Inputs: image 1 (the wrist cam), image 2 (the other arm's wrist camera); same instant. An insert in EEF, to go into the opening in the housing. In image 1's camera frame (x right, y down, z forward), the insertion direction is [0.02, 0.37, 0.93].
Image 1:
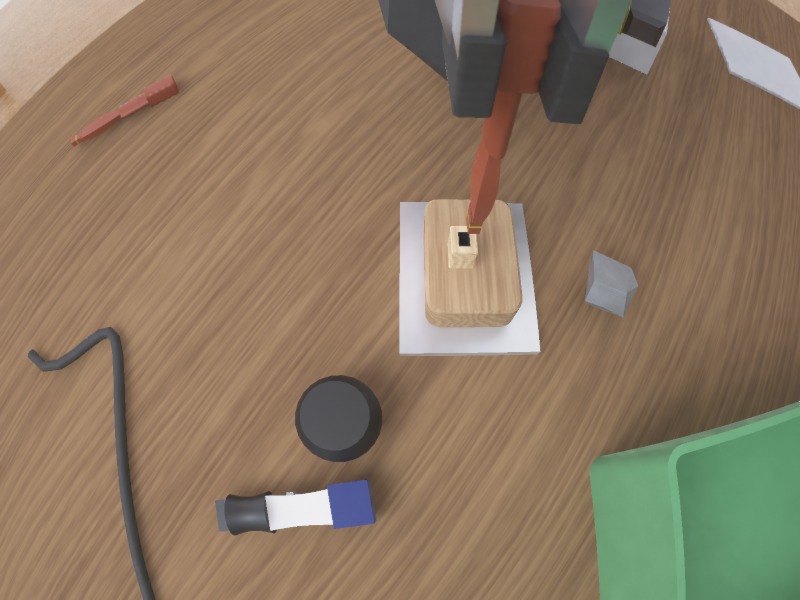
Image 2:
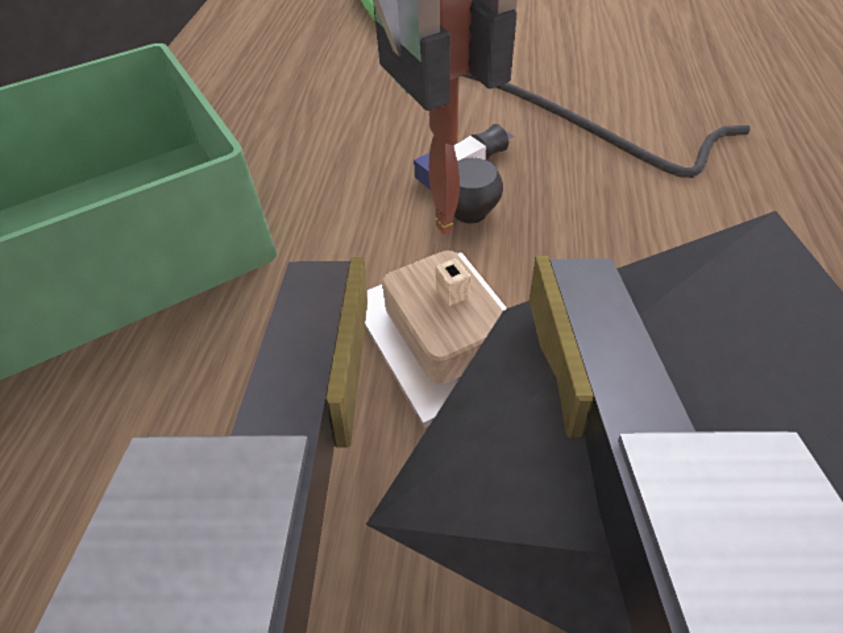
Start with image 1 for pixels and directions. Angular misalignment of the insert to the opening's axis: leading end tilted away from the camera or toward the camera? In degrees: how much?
toward, 2 degrees
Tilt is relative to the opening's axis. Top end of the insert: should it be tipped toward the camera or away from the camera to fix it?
toward
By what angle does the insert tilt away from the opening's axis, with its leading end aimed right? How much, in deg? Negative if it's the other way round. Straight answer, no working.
0
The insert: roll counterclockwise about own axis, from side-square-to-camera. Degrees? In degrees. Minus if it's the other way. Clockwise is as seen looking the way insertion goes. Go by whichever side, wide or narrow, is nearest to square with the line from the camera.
17
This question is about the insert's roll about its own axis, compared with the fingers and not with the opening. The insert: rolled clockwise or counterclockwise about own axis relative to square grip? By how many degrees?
0 degrees
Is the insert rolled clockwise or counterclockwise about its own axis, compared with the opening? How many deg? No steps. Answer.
counterclockwise, 1 degree
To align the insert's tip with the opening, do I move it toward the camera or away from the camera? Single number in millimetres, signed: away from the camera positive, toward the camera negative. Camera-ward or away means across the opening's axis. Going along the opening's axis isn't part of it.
4.2
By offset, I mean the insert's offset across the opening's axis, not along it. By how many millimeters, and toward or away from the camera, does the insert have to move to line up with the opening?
4.2 mm away from the camera.
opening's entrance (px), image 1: (464, 239)
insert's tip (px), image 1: (472, 226)
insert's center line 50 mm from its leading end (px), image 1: (507, 80)
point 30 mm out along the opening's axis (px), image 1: (476, 179)
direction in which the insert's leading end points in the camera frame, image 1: [0.00, 0.40, 0.92]
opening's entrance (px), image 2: (452, 270)
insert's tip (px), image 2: (444, 228)
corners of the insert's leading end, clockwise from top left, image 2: (435, 226), (445, 222), (452, 231), (443, 235)
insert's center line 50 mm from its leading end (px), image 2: (442, 74)
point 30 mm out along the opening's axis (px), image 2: (453, 197)
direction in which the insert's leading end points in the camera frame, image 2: [0.04, 0.59, 0.81]
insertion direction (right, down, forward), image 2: [0.04, 0.62, 0.78]
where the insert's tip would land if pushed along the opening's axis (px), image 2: (444, 262)
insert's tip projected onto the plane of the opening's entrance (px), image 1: (466, 252)
